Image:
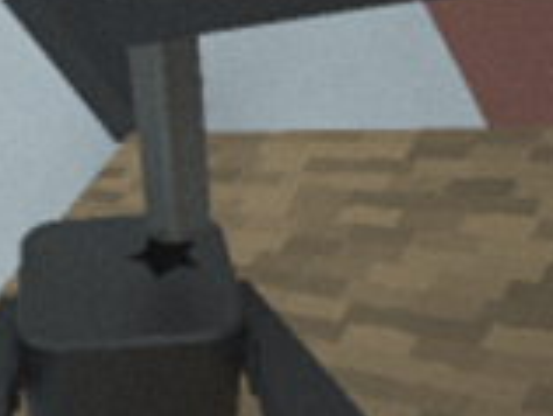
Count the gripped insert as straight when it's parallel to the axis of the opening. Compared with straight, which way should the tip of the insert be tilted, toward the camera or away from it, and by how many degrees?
Toward the camera, 3°
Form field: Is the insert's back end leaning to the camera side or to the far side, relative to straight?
The back end leans 3° to the camera side.
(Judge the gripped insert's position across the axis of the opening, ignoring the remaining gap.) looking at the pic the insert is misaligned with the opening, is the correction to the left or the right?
to the left
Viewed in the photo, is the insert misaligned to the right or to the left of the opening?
Right
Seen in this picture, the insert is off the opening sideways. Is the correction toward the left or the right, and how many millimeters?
Toward the left, 2 mm
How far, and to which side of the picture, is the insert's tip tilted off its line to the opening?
3° to the right
